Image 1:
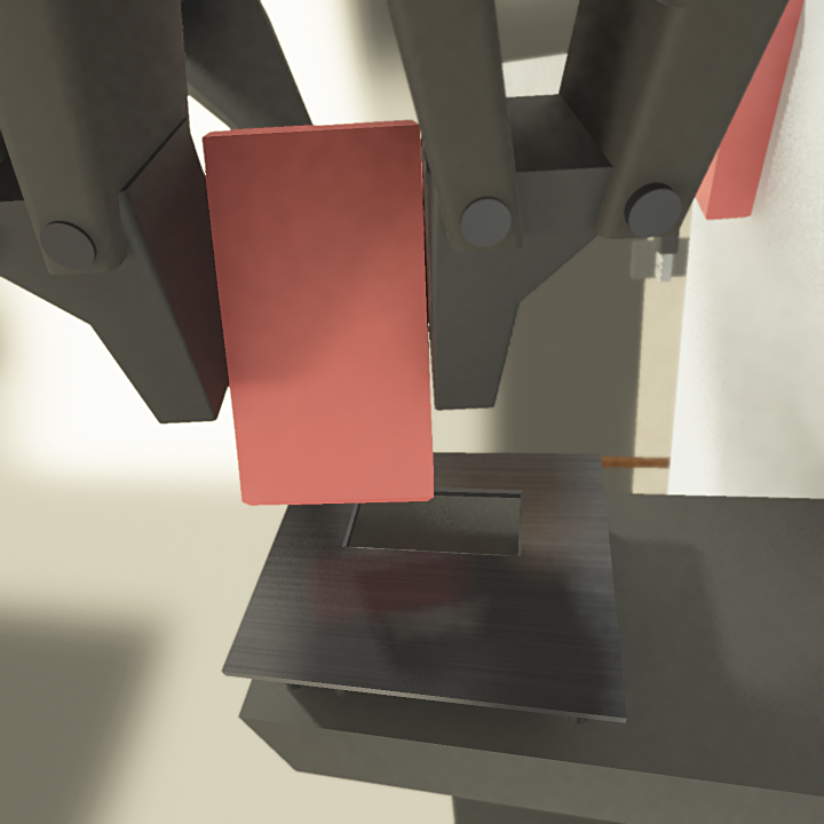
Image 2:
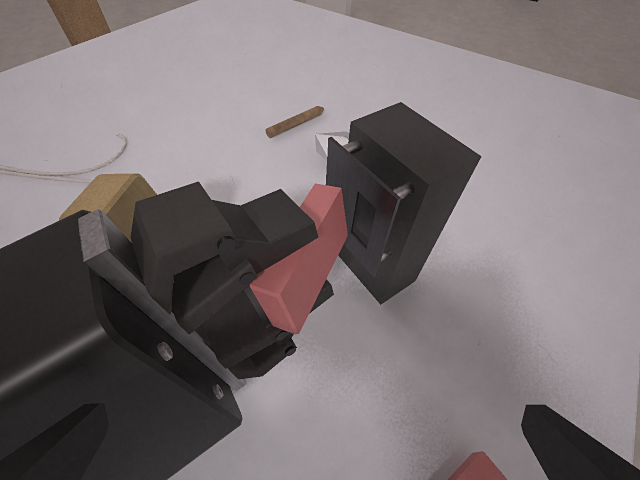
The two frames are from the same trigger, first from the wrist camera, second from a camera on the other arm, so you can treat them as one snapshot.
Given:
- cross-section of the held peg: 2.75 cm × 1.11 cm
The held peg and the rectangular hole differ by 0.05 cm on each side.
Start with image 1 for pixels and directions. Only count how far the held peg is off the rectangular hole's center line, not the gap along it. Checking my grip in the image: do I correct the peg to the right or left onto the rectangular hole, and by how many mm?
Right, 12 mm

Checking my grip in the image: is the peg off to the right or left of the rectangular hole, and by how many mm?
Left, 12 mm

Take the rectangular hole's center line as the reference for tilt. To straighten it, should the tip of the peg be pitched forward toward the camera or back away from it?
The tip should be pitched back away from the camera.

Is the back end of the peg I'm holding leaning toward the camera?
No.

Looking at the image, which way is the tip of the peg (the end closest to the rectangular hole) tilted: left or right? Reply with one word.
left

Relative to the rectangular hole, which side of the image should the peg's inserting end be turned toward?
Right

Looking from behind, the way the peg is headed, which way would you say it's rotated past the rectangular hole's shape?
Counterclockwise.
